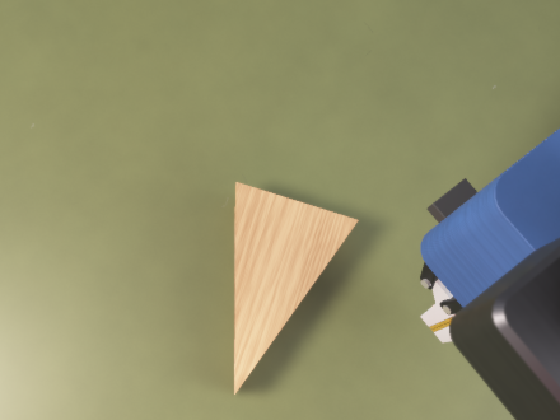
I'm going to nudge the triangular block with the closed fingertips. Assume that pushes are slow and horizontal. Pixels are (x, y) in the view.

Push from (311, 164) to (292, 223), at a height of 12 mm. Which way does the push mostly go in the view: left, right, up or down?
down

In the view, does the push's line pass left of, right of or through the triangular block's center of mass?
Through it

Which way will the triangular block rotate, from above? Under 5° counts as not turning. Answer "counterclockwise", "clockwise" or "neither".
neither
